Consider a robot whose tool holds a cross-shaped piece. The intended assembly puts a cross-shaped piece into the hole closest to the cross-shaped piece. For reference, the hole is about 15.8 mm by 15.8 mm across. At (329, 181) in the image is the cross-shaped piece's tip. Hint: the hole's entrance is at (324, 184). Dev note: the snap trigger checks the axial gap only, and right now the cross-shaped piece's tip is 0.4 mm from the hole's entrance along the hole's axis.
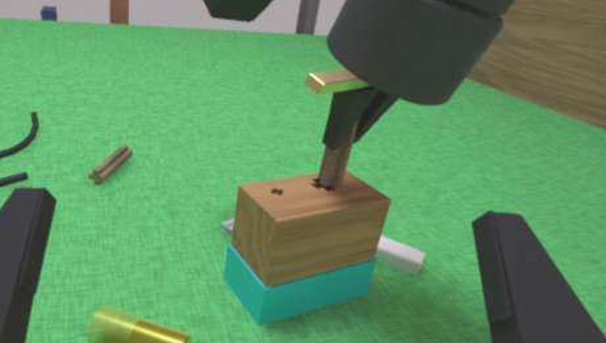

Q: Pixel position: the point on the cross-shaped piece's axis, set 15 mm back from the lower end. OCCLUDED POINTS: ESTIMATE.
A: (335, 159)
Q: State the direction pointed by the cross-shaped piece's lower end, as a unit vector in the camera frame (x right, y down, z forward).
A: [-0.11, 0.88, 0.47]
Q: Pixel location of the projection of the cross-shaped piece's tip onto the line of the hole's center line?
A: (324, 183)
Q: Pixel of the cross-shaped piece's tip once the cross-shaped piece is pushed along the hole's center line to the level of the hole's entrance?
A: (329, 182)
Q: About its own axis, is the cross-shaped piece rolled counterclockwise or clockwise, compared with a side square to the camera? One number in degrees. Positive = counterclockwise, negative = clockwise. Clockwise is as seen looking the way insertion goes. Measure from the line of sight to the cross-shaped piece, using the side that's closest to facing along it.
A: -28
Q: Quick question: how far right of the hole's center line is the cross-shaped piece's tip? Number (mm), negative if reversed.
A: 2.7
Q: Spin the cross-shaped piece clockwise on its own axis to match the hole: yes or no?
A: Yes
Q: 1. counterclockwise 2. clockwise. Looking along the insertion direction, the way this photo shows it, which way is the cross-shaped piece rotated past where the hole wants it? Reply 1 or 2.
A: 1
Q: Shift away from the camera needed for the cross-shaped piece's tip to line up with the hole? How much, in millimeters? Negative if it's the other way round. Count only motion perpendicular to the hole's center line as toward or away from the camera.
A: -3.6
